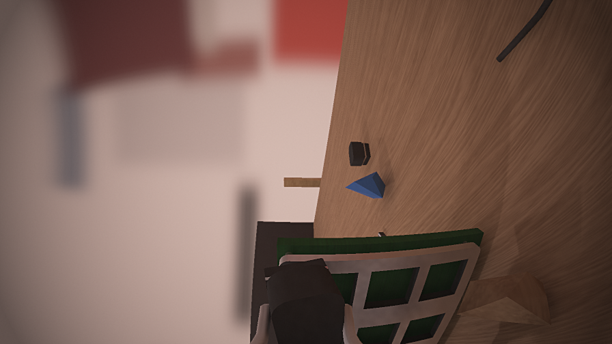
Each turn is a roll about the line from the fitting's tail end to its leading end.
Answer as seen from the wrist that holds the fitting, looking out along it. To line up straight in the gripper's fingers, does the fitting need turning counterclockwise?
no
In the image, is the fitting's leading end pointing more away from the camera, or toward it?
away
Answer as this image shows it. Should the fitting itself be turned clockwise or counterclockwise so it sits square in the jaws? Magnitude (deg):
clockwise, 4°
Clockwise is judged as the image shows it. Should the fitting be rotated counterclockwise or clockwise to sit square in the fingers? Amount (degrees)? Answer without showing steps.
clockwise, 4°
